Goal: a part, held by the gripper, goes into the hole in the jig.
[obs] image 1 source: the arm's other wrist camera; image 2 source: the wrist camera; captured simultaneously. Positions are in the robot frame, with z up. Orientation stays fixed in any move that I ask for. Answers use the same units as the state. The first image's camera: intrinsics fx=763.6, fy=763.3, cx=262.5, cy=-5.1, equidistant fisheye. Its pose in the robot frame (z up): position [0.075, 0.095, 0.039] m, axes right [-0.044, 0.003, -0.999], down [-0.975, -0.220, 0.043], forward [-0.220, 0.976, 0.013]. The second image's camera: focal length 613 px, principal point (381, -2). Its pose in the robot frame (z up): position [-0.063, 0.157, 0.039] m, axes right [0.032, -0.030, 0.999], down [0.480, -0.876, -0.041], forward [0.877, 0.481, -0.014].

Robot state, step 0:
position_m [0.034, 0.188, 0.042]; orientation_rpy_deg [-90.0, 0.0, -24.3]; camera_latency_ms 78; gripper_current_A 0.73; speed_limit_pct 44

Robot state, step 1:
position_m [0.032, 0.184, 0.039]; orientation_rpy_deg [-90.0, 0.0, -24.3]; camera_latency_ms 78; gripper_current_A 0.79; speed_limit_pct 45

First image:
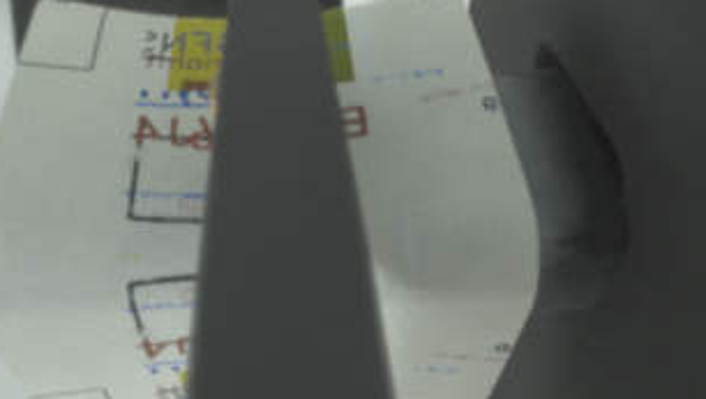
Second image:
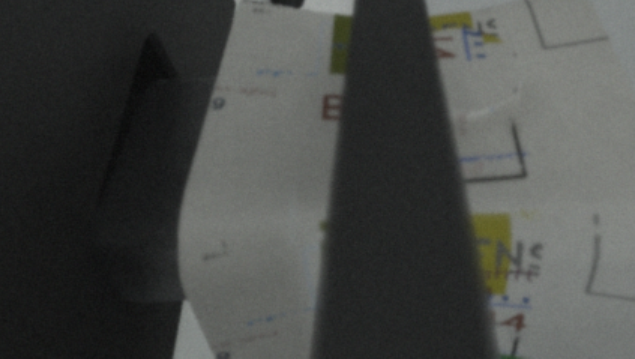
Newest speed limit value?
45%
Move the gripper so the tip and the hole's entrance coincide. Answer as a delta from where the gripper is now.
[0.001, 0.006, 0.000]
